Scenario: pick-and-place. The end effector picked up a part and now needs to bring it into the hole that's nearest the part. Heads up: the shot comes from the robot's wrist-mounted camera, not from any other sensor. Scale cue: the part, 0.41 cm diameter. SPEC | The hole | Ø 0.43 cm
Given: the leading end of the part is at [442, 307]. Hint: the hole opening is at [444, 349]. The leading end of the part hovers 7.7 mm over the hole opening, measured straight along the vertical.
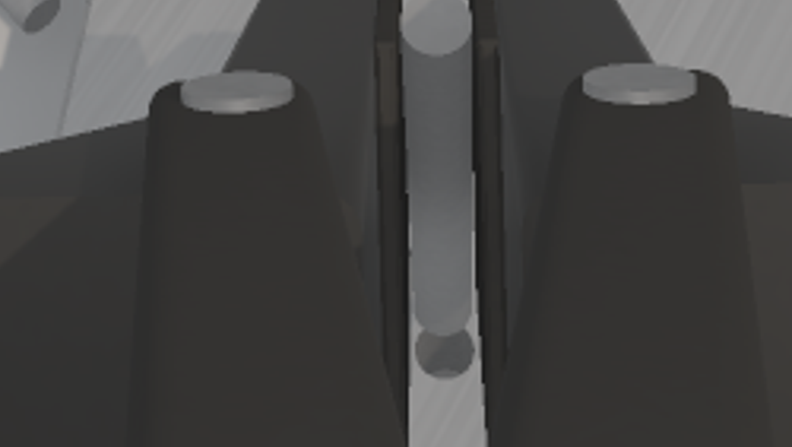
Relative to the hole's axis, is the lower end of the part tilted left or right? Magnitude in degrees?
0.1° left
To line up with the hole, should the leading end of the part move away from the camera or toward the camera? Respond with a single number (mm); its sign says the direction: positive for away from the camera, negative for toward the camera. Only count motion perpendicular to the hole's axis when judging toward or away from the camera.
0
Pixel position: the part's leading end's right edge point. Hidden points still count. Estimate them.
[472, 306]
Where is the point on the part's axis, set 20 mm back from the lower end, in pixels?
[439, 181]
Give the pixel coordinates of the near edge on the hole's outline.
[445, 379]
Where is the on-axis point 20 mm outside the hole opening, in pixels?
[441, 233]
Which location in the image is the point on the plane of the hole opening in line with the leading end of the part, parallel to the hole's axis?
[444, 349]
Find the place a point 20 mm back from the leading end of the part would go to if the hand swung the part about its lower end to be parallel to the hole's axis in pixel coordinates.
[439, 181]
